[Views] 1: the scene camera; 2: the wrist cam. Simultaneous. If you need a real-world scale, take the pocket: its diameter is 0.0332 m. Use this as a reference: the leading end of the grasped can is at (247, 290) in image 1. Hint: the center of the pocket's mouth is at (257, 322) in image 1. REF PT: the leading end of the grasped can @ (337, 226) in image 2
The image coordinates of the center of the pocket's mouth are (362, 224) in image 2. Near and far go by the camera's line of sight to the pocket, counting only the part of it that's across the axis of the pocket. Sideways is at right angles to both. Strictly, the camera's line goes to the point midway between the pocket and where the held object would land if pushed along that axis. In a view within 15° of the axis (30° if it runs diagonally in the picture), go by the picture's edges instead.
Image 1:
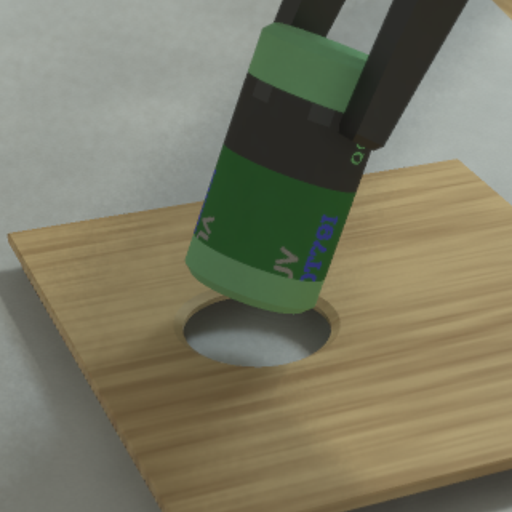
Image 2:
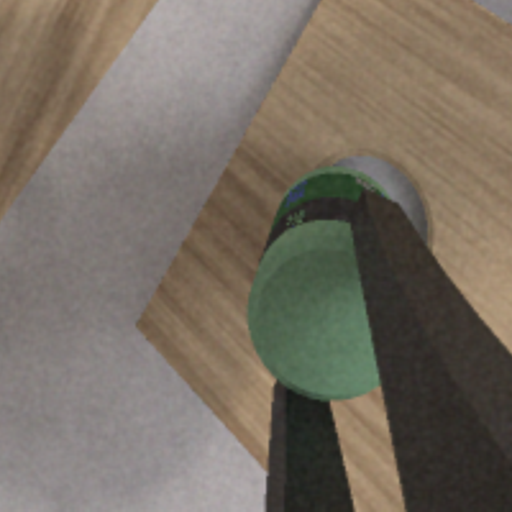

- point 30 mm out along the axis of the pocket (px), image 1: (255, 200)
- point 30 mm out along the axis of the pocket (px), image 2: (306, 245)
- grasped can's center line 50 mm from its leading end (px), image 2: (328, 309)
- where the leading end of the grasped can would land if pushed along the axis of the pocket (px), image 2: (353, 220)
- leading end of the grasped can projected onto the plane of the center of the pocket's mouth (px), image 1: (248, 326)

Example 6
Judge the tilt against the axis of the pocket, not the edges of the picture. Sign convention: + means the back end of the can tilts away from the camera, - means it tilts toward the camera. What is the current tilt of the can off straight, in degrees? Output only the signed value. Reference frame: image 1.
+16

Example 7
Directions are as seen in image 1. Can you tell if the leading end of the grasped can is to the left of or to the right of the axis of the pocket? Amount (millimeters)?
left, 2.0 mm
